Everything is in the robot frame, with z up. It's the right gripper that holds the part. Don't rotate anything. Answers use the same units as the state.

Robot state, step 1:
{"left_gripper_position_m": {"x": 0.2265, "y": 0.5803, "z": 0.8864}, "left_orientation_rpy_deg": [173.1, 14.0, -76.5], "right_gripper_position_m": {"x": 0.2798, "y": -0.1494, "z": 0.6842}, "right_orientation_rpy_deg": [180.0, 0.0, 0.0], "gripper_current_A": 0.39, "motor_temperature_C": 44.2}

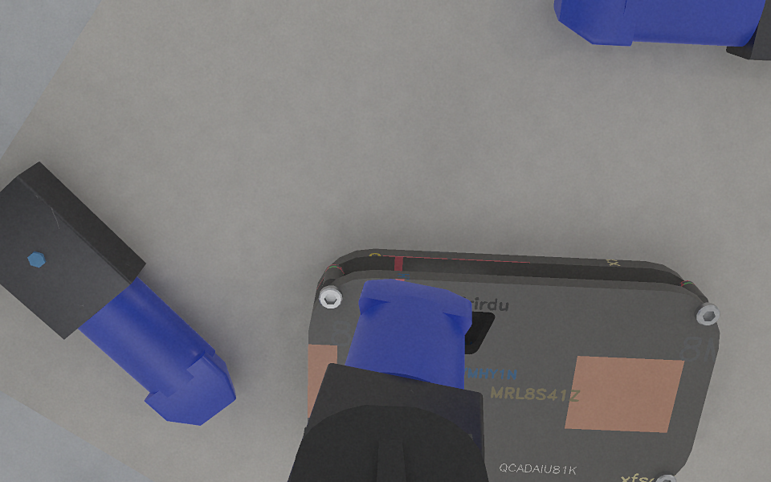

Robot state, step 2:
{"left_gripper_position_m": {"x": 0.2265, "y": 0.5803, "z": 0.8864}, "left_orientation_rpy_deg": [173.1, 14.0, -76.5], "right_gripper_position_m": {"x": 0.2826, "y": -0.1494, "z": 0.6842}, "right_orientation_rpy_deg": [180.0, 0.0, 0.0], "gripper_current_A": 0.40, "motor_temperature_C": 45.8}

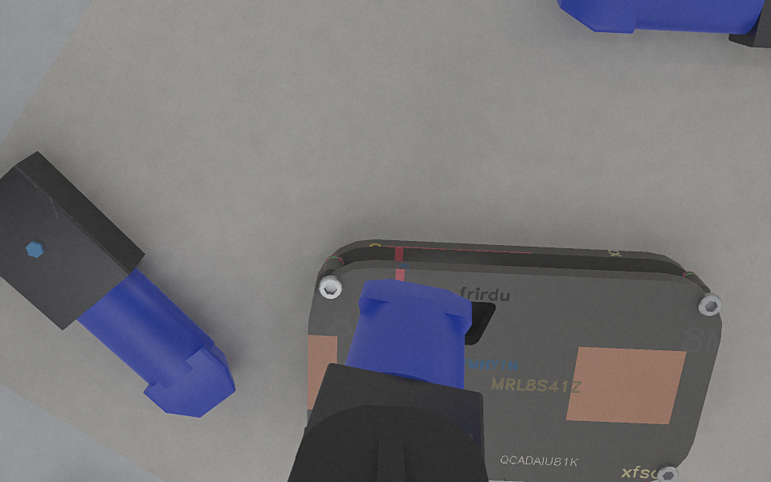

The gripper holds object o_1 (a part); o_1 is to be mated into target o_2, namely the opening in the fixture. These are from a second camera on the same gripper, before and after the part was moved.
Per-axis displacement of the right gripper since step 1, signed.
{"x": 0.0028, "y": 0.0000, "z": 0.0000}
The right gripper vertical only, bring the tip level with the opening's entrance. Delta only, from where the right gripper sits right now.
{"x": 0.0000, "y": 0.0000, "z": -0.0148}
